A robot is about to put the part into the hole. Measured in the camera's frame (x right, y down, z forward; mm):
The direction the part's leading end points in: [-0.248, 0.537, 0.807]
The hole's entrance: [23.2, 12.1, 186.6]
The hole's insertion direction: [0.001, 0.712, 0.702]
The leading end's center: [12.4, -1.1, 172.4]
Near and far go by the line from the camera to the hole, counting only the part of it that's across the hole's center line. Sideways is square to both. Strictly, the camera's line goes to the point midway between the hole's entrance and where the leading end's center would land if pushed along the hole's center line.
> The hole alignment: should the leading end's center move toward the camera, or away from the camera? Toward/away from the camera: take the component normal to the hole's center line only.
away

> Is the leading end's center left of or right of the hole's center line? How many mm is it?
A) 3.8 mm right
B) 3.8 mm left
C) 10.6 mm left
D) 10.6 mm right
C

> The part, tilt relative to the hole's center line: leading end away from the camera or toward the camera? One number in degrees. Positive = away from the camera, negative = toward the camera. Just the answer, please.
10

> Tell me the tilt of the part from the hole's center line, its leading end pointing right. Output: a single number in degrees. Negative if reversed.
-16
